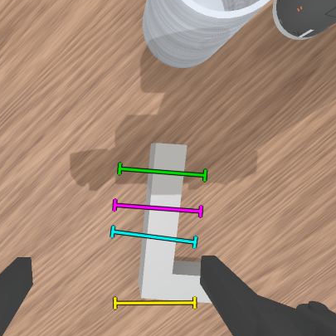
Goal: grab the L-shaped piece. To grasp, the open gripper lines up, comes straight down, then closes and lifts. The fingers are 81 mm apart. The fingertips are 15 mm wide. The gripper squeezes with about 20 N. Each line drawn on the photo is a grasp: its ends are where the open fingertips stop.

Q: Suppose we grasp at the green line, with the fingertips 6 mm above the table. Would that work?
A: Yes.
